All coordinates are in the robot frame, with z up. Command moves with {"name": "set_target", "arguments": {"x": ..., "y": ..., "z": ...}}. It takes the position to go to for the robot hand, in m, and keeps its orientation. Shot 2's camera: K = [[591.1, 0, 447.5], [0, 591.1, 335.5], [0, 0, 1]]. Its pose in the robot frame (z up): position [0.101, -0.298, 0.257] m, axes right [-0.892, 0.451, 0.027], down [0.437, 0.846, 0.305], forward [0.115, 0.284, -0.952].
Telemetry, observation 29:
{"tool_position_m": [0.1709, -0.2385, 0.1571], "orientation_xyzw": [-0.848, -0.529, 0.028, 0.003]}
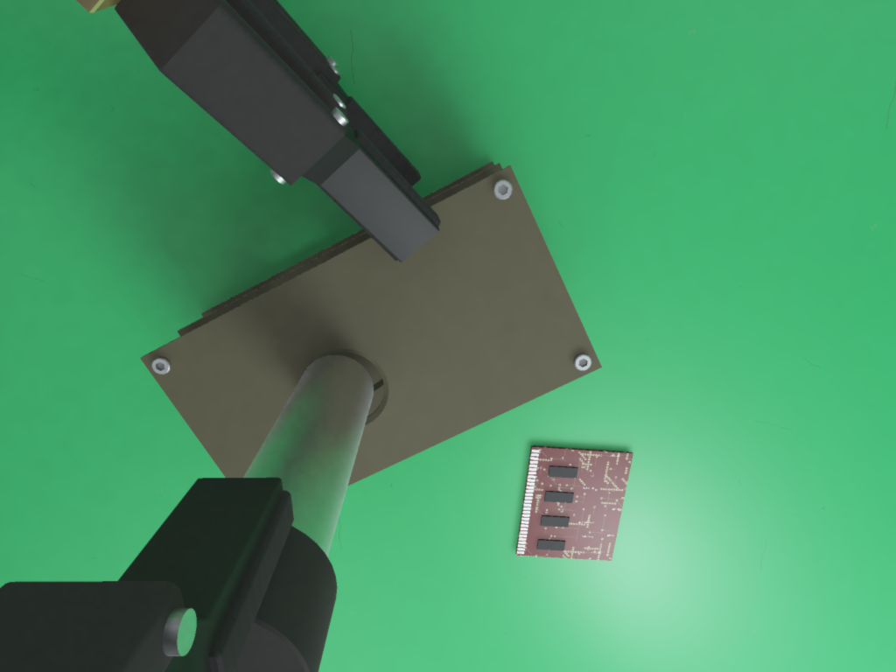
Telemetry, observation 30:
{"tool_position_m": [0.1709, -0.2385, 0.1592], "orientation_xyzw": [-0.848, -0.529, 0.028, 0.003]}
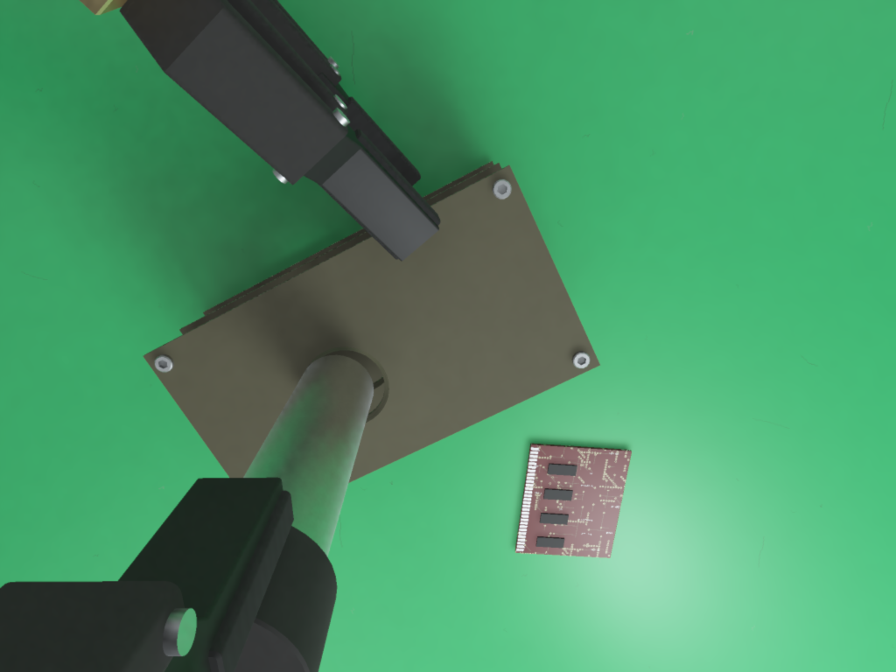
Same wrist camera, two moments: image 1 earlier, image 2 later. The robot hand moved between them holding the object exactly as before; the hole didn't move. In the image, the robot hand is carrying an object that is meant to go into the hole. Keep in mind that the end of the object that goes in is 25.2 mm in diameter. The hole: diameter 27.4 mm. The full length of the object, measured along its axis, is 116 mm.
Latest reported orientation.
[-0.848, -0.529, 0.028, 0.003]
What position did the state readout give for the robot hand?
[0.1709, -0.2385, 0.1592]
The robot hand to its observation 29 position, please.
{"name": "set_target", "arguments": {"x": 0.1709, "y": -0.2385, "z": 0.1571}}
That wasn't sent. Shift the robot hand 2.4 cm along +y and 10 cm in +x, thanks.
{"name": "set_target", "arguments": {"x": 0.2709, "y": -0.2145, "z": 0.1592}}
